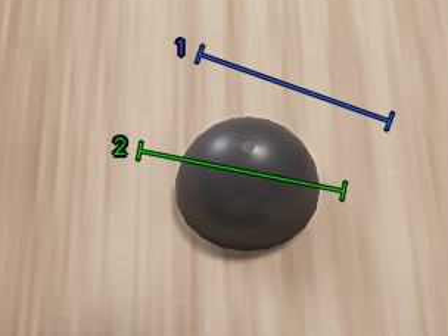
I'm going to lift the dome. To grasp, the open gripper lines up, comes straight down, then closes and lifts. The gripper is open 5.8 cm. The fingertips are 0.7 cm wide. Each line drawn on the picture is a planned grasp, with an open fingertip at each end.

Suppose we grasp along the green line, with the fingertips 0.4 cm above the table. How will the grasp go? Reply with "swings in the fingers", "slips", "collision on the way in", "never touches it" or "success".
success
